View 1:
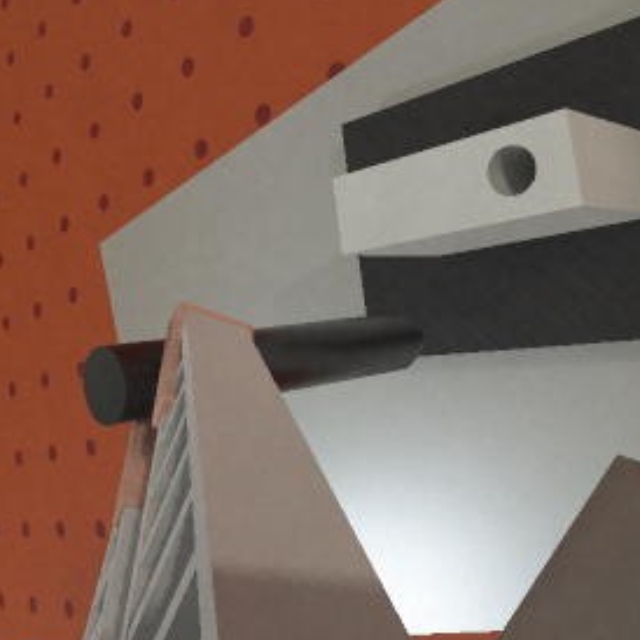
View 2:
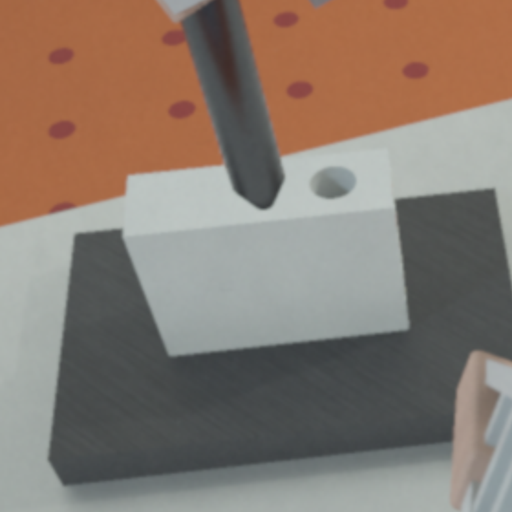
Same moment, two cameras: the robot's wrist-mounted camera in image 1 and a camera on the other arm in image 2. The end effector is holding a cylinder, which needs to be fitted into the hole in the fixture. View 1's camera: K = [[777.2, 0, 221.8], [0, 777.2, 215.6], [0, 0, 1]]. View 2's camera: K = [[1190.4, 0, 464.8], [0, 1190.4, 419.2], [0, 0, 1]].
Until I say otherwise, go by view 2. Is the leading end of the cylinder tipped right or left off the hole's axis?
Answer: right
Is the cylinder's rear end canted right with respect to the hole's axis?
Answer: no
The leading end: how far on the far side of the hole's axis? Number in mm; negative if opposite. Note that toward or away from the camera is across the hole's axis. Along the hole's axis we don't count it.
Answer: -38.4
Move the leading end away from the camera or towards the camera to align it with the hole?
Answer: away
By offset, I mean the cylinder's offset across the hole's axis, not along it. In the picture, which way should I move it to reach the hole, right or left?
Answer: right
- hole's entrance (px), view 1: (511, 170)
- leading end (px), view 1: (415, 338)
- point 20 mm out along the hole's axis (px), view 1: (470, 163)
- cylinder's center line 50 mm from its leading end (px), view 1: (263, 361)
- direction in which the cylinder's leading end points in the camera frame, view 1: [0.76, 0.01, 0.65]
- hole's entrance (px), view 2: (332, 182)
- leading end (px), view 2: (264, 202)
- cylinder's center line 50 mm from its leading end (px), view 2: (215, 32)
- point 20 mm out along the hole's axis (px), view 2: (323, 127)
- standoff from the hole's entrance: 32.6 mm
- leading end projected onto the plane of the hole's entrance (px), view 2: (286, 292)
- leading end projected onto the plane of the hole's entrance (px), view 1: (486, 330)
